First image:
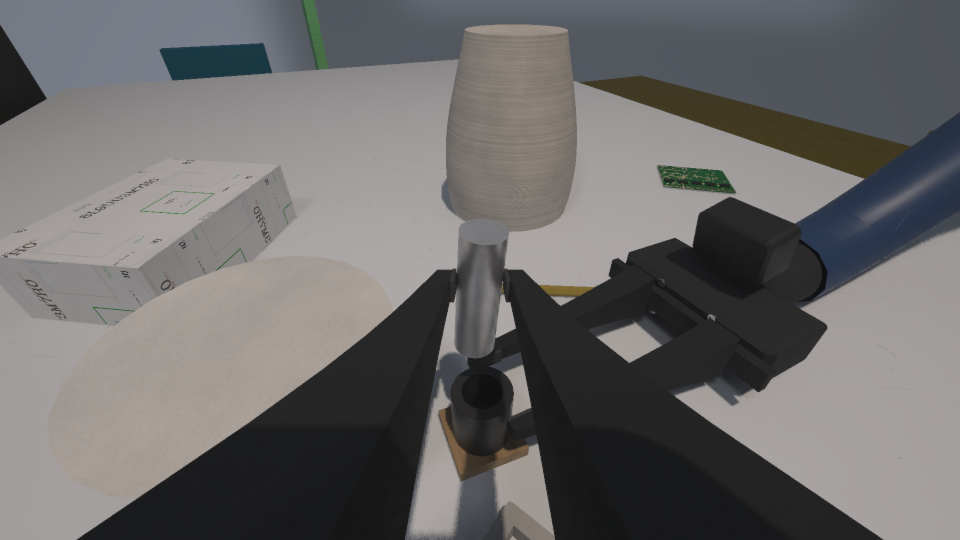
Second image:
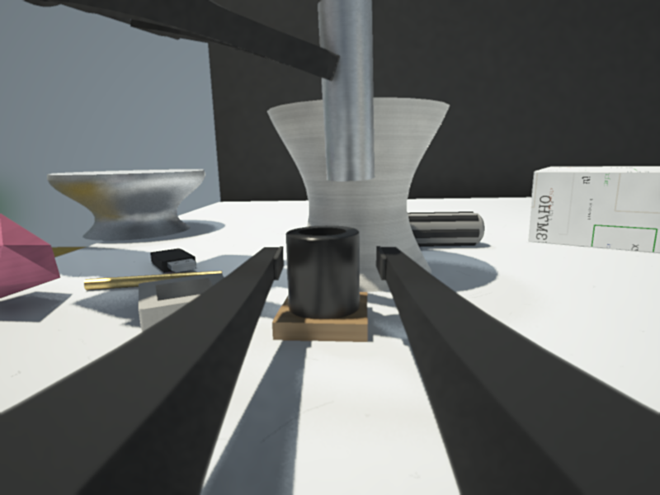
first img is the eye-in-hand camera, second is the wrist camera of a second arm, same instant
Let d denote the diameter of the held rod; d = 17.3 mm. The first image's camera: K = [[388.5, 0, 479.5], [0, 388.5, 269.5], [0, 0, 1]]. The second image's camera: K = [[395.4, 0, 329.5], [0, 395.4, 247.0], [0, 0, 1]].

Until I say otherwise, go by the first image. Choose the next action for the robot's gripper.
Tilt the held rod's back end 4° left, pivoting on its leading end. Move the held rod 3 mm right and 10 mm toward the camera. Then push it straight in.
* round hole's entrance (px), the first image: [482, 390]
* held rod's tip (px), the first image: [474, 342]
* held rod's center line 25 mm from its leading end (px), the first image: [478, 298]
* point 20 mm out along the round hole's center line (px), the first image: [482, 360]
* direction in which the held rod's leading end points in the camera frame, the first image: [-0.07, 0.80, 0.60]
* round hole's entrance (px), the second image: [322, 231]
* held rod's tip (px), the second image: [350, 178]
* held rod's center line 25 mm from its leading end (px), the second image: [348, 105]
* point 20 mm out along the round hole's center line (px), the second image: [321, 177]
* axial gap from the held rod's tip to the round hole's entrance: 20 mm
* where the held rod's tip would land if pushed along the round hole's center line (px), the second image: [351, 231]
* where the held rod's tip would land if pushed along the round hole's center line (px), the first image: [474, 371]
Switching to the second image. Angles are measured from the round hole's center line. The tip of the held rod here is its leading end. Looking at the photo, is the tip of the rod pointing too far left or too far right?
It's pointing too far right.
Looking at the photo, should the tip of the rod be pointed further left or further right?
It should be pointed further left.
